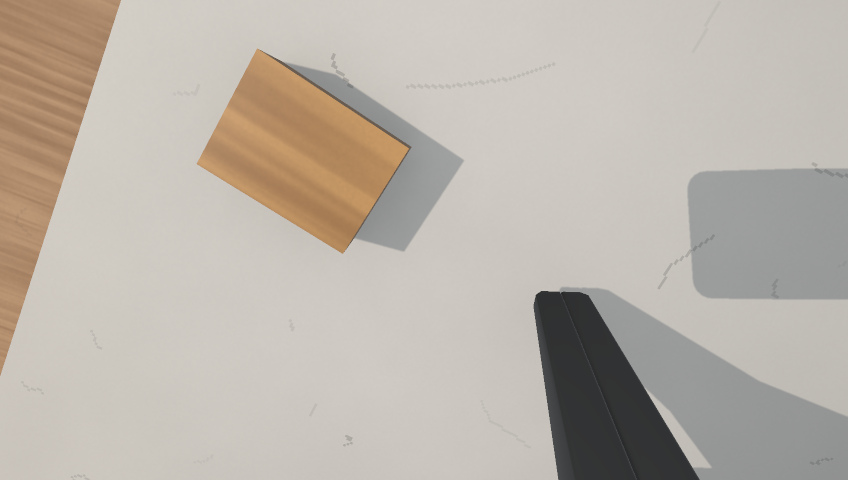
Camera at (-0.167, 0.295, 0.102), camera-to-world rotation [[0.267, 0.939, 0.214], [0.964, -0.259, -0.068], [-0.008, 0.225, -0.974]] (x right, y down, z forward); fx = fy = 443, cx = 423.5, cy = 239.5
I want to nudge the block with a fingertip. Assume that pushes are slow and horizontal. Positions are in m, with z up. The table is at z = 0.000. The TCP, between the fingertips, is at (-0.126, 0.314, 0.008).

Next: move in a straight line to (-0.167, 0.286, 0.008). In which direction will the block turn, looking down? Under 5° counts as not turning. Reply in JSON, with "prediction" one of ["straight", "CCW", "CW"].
{"prediction": "CCW"}

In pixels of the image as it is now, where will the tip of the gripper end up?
(384, 147)
